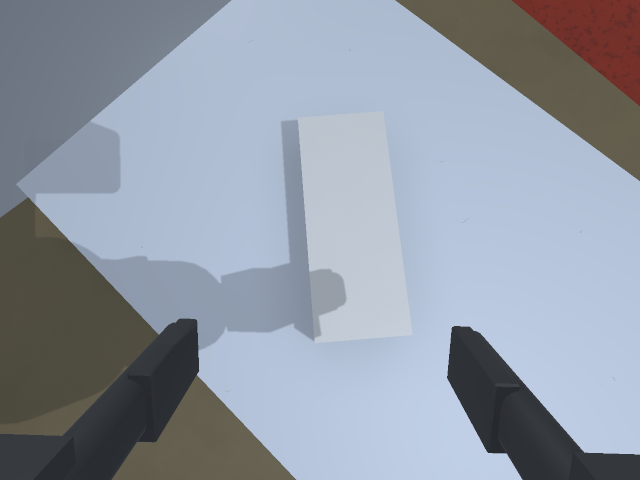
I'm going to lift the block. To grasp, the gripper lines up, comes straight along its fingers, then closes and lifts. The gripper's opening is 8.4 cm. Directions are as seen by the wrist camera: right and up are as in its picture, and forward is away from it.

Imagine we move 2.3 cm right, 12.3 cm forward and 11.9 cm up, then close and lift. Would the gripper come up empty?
Yes.

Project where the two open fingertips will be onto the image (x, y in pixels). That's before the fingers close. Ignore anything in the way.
(291, 109) and (423, 112)
